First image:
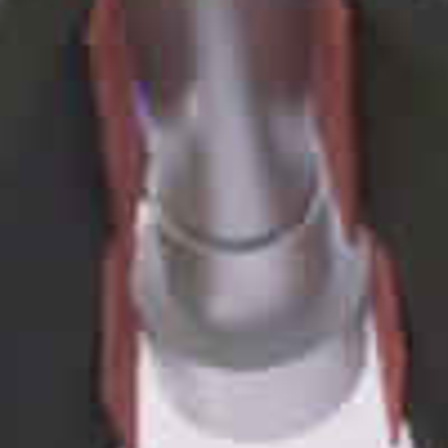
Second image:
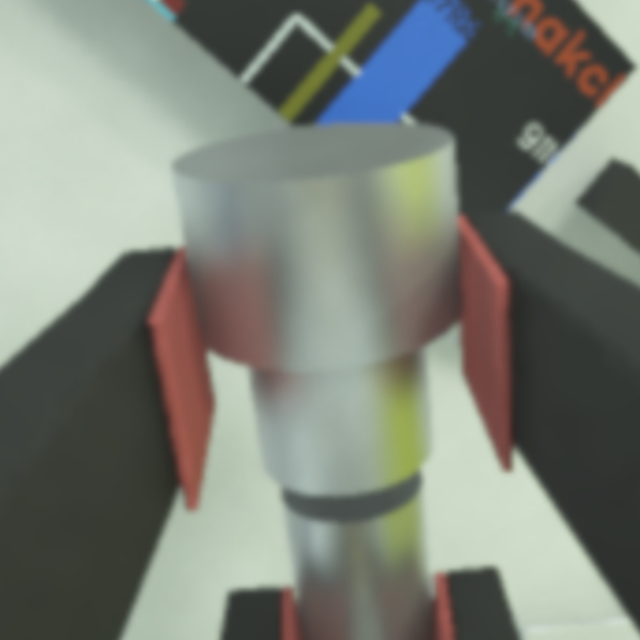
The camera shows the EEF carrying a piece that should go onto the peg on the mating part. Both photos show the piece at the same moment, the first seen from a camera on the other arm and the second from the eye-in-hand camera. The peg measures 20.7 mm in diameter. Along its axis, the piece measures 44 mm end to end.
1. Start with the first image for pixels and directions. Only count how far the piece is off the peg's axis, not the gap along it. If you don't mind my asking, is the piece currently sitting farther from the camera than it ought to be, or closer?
farther
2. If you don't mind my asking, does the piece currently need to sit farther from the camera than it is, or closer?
closer
